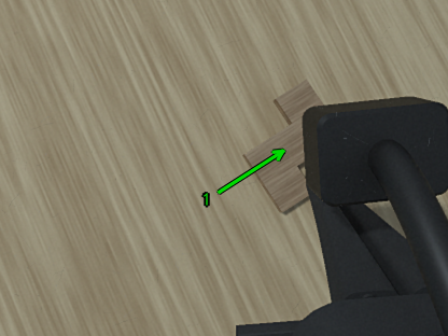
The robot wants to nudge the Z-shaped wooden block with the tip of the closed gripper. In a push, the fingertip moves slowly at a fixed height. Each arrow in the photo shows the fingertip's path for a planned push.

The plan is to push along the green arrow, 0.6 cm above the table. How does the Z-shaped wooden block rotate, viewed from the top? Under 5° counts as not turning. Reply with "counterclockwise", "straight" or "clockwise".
straight
